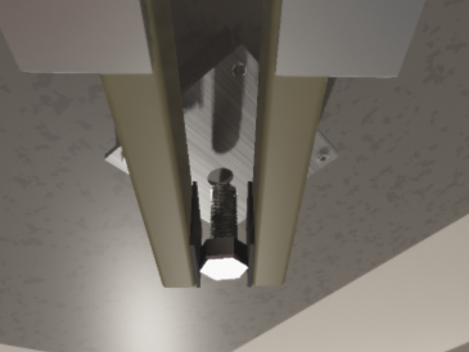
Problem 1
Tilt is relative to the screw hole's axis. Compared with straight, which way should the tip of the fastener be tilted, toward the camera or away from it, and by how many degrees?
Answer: Away from the camera, 4°

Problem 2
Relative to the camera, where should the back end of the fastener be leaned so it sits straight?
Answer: Toward the camera

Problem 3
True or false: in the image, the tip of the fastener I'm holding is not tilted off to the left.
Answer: True
